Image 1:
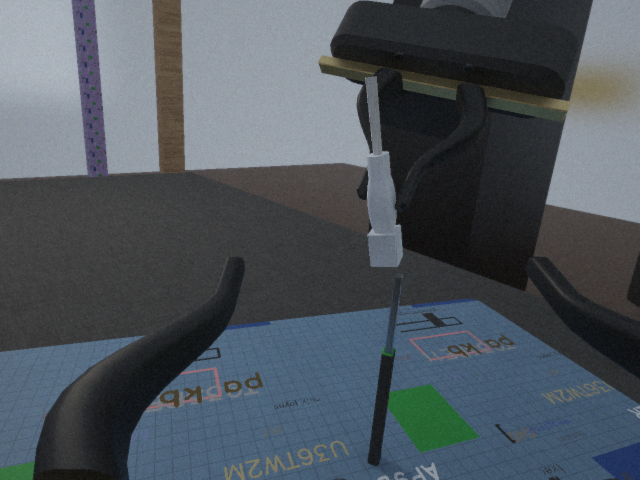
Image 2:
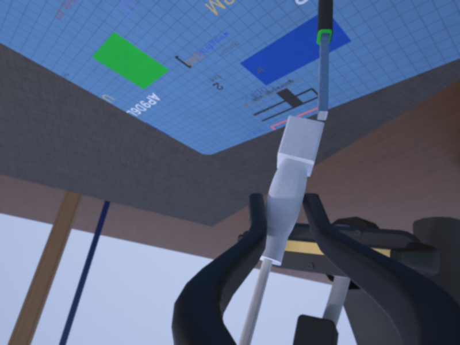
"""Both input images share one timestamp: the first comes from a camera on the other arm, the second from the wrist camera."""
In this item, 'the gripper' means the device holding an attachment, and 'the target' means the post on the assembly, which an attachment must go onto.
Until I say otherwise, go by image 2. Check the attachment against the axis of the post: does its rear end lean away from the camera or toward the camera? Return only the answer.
Away

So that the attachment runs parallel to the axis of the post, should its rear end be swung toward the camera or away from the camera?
Toward

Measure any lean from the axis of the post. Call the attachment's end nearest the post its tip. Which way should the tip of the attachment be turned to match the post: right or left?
Left

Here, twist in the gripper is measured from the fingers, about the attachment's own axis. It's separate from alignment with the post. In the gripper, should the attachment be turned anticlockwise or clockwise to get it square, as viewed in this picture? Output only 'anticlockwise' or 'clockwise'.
clockwise

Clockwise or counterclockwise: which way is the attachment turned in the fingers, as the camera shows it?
counterclockwise

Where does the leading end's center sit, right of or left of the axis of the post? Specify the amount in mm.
Left, 7 mm

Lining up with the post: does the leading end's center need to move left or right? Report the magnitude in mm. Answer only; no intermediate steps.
Right, 7 mm
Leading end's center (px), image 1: (387, 260)
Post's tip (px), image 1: (398, 275)
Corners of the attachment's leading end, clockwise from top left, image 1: (377, 254), (403, 255), (397, 267), (370, 267)
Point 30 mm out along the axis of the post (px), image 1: (406, 217)
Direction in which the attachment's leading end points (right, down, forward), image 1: [0.13, 0.95, 0.29]
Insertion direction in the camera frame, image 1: [-0.07, 0.96, 0.29]
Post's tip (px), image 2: (322, 115)
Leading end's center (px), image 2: (304, 128)
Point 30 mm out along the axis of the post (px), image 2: (320, 184)
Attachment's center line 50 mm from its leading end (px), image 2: (270, 251)
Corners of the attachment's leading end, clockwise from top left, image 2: (289, 114), (324, 122), (319, 141), (287, 134)
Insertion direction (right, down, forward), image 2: [0.14, -0.90, 0.42]
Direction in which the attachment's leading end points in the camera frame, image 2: [0.31, -0.90, 0.31]
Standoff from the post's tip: 7 mm
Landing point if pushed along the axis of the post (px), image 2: (305, 114)
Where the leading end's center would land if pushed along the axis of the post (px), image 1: (385, 273)

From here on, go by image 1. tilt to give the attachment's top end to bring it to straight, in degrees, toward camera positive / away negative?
-3.0°

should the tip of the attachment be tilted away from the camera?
no

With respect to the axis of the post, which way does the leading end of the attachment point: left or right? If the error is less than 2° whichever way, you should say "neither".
Right

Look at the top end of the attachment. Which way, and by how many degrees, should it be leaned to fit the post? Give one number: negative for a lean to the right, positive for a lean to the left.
-11.1°
